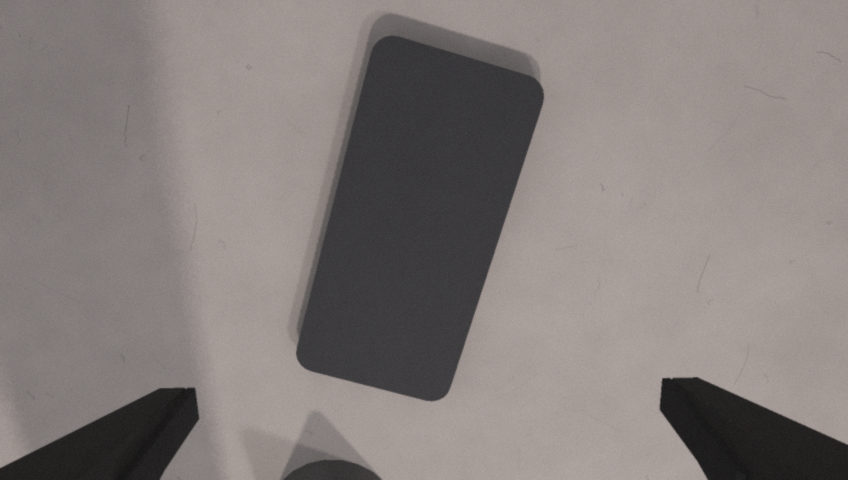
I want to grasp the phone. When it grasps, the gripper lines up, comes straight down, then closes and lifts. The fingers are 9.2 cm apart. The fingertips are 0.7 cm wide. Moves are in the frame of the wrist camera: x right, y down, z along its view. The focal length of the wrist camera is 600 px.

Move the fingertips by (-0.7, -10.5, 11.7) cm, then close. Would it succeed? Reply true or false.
false
